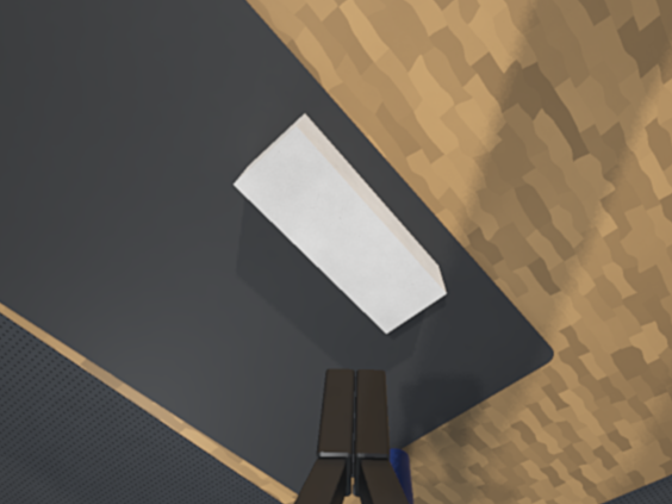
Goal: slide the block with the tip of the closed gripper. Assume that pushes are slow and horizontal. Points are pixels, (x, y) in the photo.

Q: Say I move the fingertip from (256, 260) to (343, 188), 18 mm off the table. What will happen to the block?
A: It slides, and turns clockwise by about 35° (seen from above).
